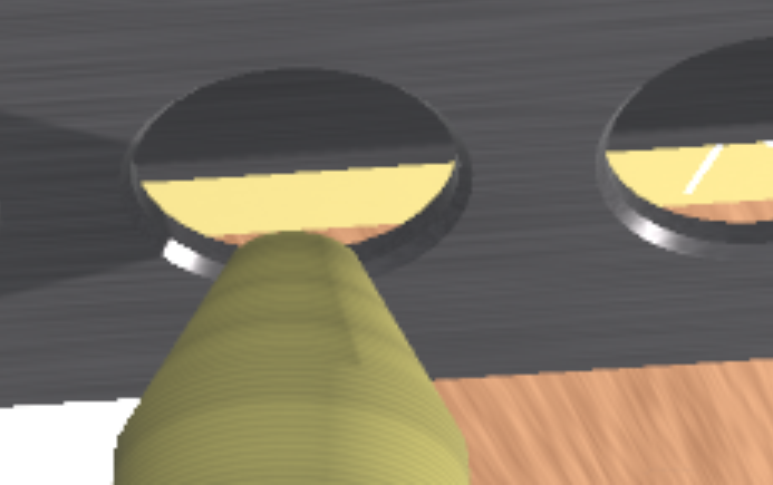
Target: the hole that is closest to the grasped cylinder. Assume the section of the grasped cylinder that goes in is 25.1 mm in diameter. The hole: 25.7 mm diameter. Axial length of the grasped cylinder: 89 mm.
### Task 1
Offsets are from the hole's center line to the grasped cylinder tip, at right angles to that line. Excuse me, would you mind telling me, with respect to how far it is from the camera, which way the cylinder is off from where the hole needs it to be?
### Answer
Too far from the camera
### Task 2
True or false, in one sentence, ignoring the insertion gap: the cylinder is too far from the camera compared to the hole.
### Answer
True, it is too far from the camera.
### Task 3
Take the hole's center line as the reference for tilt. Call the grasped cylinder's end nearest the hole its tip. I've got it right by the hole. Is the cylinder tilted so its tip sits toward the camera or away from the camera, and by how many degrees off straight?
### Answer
Tip toward the camera, 2°
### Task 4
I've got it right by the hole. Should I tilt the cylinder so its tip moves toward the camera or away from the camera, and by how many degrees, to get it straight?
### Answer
Tip away from the camera, 2°
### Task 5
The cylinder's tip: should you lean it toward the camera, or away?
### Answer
away
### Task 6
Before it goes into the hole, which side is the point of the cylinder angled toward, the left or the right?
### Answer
It's angled toward the right.
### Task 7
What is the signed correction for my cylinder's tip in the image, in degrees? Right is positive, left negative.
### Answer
-2°
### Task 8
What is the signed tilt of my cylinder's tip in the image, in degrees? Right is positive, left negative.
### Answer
2°
